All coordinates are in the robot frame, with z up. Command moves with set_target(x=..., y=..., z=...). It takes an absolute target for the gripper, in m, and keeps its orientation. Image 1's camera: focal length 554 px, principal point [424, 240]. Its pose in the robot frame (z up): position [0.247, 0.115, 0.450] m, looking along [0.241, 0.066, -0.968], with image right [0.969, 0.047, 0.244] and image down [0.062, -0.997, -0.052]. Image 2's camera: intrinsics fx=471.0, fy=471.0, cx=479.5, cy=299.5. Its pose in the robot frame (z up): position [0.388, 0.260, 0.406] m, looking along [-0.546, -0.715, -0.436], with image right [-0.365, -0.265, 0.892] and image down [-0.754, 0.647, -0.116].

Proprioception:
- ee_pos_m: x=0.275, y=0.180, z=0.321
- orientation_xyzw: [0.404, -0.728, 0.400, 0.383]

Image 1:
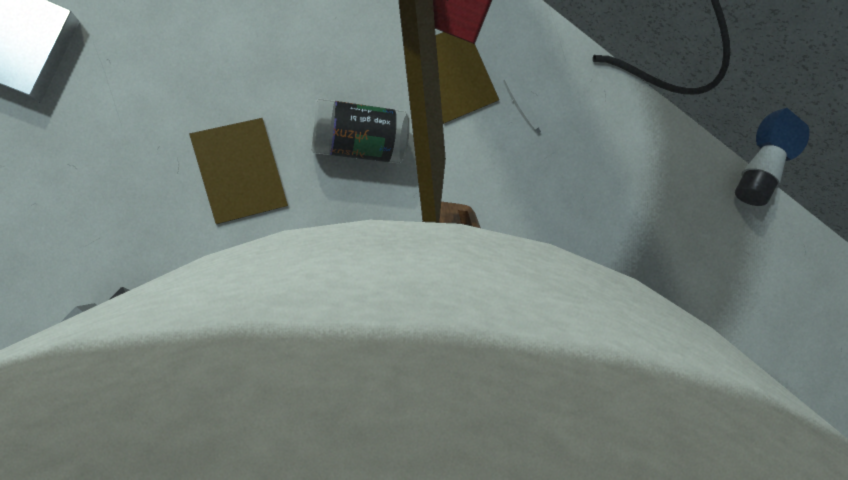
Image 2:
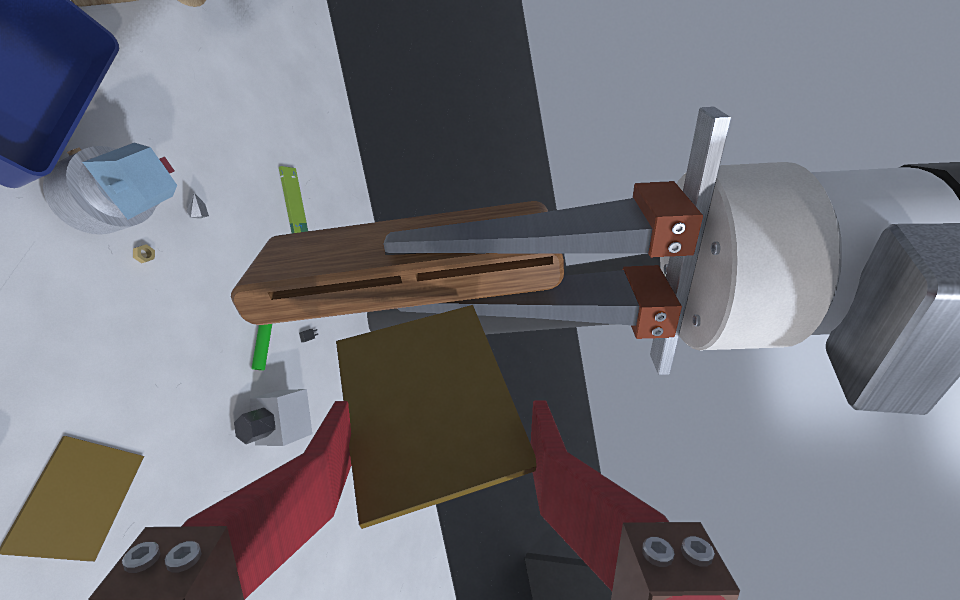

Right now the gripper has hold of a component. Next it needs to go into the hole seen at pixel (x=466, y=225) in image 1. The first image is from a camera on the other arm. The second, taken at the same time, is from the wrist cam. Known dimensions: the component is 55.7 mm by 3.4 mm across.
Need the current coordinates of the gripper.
x=0.275, y=0.180, z=0.321

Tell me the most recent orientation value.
[0.404, -0.728, 0.400, 0.383]
